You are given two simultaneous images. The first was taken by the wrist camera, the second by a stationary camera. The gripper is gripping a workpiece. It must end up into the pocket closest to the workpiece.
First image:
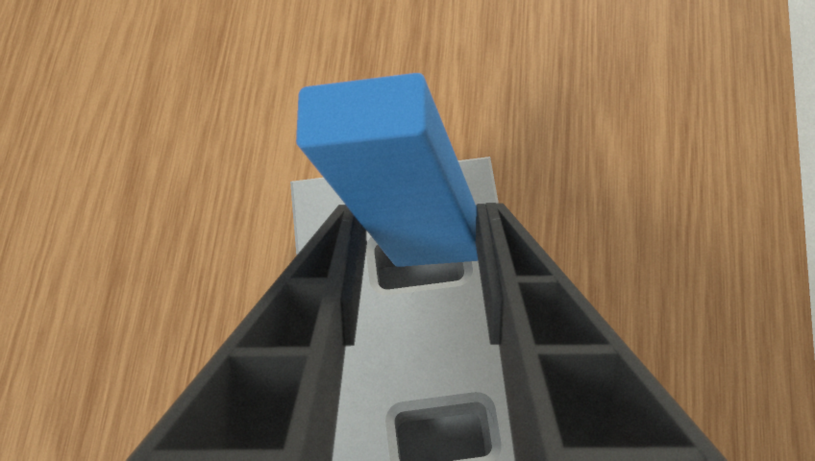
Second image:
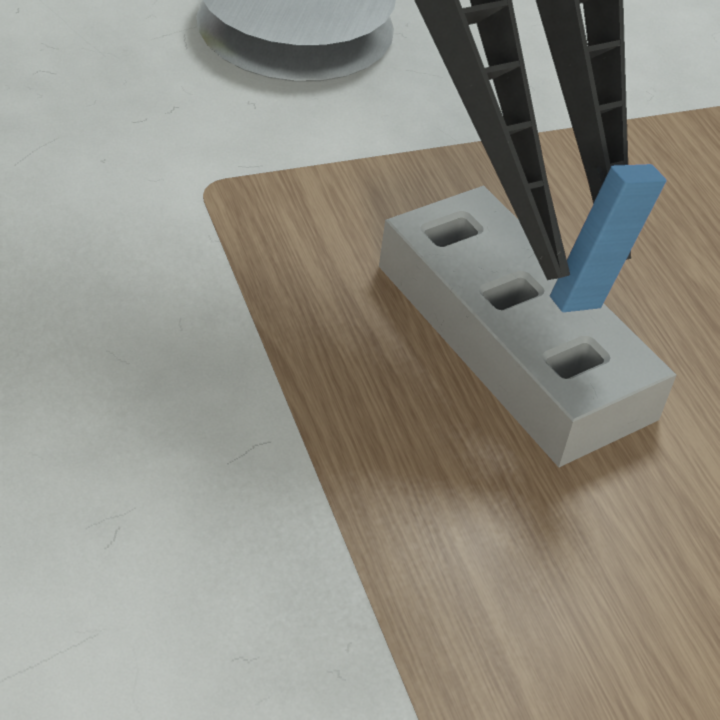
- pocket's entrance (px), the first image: [418, 258]
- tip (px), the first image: [437, 241]
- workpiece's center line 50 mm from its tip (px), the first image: [362, 114]
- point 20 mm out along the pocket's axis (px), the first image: [418, 225]
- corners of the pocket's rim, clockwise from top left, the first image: [372, 240], [458, 229], [466, 277], [378, 288]
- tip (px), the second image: [575, 302]
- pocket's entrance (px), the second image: [576, 357]
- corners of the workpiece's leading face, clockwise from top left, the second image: [547, 295], [588, 291], [602, 308], [562, 313]
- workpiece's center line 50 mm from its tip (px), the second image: [637, 176]
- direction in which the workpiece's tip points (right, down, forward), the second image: [-0.27, 0.73, 0.63]
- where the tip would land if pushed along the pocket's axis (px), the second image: [561, 351]
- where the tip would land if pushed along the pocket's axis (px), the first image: [435, 277]

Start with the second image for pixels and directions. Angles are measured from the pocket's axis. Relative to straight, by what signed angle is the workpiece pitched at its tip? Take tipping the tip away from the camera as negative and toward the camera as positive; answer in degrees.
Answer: +8°

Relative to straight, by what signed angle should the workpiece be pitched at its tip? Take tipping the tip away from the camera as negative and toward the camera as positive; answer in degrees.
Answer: -8°

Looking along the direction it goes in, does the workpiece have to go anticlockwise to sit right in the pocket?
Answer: Yes

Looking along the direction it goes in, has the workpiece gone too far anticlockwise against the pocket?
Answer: No

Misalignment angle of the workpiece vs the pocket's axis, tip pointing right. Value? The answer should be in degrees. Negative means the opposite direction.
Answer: -9

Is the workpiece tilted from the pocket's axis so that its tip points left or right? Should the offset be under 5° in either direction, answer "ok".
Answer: left

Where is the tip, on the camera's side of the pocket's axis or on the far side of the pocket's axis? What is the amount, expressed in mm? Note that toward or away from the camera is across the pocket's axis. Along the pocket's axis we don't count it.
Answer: far side, 0.7 mm

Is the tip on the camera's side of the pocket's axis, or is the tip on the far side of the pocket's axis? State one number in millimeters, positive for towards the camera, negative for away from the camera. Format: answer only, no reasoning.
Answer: -0.7

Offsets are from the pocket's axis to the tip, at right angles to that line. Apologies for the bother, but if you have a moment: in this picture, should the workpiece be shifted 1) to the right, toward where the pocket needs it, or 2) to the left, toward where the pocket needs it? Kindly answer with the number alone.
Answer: 1

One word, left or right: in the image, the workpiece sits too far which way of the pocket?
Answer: left

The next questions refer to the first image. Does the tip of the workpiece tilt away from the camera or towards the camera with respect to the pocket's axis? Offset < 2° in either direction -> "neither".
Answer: neither
